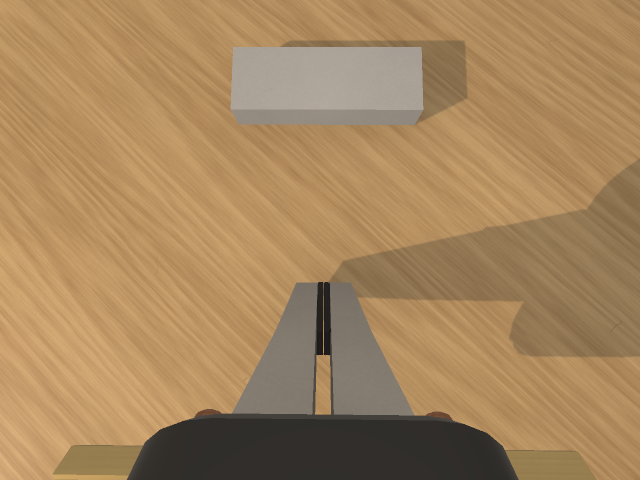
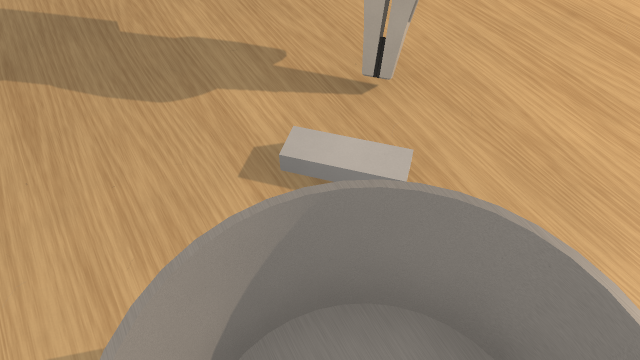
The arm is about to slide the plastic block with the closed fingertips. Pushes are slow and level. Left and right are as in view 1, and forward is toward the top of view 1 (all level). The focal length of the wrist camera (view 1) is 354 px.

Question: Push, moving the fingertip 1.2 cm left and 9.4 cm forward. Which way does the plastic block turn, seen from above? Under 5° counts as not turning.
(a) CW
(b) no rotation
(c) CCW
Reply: a

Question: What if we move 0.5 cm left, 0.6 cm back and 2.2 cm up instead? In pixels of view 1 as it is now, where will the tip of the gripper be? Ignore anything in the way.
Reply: [303, 317]
